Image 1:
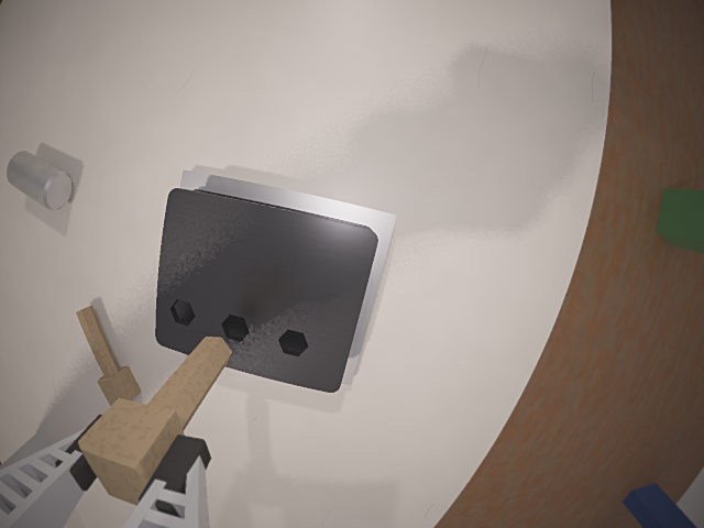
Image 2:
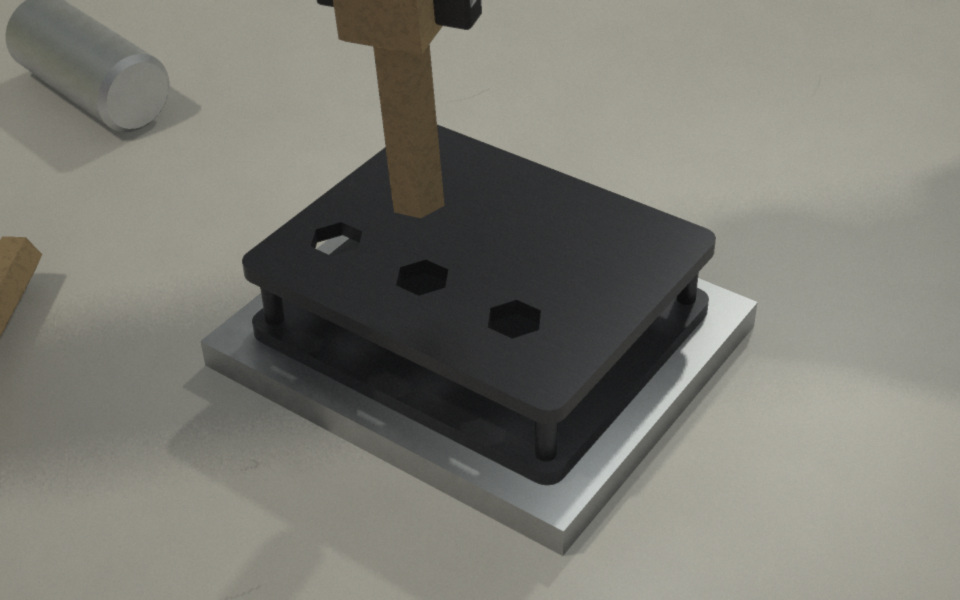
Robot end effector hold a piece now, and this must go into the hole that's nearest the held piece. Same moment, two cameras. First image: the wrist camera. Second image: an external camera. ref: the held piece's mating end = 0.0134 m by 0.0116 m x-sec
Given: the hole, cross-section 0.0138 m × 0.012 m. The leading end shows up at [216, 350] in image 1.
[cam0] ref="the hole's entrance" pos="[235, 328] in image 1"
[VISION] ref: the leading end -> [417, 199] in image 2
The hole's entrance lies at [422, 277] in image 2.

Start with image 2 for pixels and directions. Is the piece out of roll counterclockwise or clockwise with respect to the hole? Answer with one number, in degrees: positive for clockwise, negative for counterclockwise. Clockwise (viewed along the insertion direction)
-13.5

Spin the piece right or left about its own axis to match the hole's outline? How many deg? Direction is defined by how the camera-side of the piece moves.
13.5 degrees left

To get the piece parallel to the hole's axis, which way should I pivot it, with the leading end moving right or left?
left

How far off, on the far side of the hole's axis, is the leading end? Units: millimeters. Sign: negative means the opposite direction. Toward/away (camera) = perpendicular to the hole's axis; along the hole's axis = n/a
0

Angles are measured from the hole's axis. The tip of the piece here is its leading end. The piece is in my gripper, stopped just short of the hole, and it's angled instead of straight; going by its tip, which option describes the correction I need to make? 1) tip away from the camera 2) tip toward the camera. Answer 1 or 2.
2

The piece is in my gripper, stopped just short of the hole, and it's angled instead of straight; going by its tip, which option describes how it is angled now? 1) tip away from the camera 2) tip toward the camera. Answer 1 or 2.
1
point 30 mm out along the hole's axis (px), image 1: [209, 358]
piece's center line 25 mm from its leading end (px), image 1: [188, 386]
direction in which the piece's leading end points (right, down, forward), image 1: [0.00, -0.24, 0.97]
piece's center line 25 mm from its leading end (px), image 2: [408, 111]
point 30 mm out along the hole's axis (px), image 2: [416, 176]
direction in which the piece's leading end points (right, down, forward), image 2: [0.06, 0.73, 0.68]
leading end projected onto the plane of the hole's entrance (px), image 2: [422, 277]
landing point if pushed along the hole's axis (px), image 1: [235, 328]
